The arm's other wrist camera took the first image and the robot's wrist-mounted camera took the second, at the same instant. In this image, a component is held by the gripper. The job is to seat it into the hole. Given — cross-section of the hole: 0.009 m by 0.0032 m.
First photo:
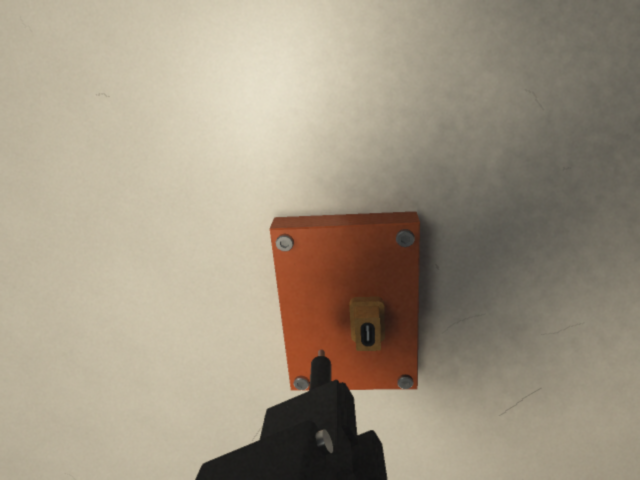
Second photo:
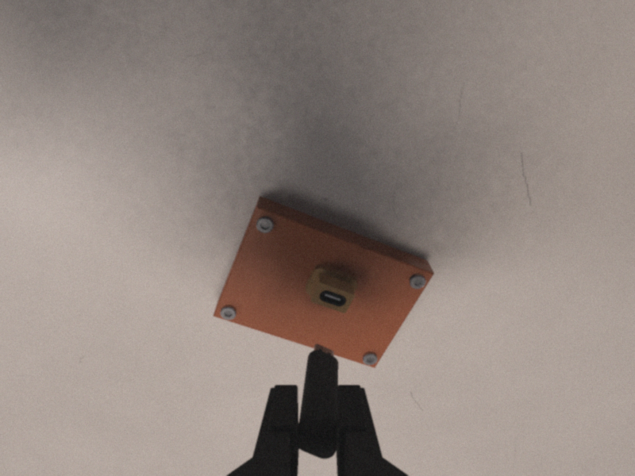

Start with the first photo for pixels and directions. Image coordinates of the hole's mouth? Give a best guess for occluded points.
[367, 334]
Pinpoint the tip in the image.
[321, 358]
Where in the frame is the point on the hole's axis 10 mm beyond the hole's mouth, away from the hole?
[368, 351]
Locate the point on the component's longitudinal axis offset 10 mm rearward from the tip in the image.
[321, 374]
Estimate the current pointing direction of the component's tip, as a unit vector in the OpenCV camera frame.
[0.01, -0.30, 0.95]
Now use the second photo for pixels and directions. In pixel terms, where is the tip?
[324, 349]
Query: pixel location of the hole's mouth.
[332, 298]
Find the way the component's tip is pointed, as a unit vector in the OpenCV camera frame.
[0.06, -0.34, 0.94]
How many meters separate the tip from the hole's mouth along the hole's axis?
0.0098 m
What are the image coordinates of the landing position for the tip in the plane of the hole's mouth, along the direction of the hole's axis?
[323, 333]
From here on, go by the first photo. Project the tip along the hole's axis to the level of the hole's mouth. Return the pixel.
[323, 342]
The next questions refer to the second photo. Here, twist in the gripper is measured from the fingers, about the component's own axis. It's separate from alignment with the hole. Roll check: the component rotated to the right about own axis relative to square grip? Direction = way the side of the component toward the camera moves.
Yes
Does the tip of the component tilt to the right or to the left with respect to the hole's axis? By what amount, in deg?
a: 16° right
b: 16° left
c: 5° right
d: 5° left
c
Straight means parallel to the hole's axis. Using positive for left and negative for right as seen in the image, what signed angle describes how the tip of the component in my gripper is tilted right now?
-5°
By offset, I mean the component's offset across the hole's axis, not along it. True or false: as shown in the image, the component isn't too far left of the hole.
False
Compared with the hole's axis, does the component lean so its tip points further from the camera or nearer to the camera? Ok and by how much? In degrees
Further, 6°
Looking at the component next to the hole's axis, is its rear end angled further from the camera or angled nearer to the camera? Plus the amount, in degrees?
Nearer, 6°
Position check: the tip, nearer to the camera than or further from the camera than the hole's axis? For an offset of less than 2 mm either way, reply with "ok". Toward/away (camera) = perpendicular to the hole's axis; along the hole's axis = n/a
Further
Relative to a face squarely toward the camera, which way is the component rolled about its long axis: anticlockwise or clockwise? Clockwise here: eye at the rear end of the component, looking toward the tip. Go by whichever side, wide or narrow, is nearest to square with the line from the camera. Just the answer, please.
Clockwise
